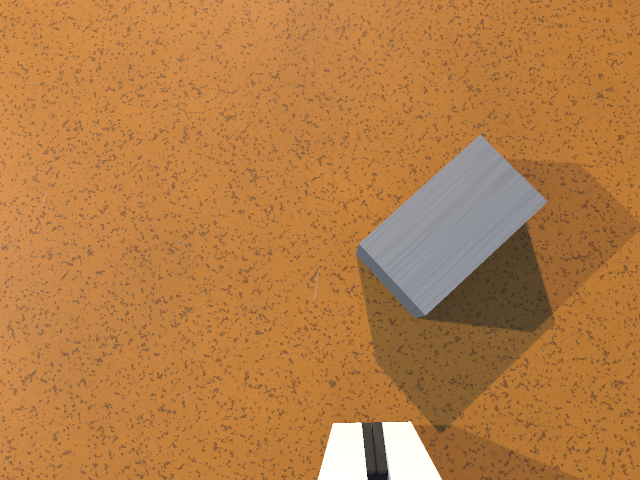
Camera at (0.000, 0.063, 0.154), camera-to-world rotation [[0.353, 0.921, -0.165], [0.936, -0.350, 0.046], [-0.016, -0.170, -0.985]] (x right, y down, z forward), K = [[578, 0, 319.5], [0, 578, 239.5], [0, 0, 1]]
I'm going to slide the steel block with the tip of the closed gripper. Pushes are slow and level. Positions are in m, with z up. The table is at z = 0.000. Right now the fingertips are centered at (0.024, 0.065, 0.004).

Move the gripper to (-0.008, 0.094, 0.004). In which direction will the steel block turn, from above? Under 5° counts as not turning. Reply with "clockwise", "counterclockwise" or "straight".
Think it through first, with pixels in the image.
The push goes from (371, 429) to (431, 268).
In the image, it goes mostly up.
The center of mass is at (446, 229). Projected to the push's height, it's at (443, 232).
The push's line passes through the center of mass.
Pushing up, through the center of mass, slides it with almost no turn.
Answer: straight
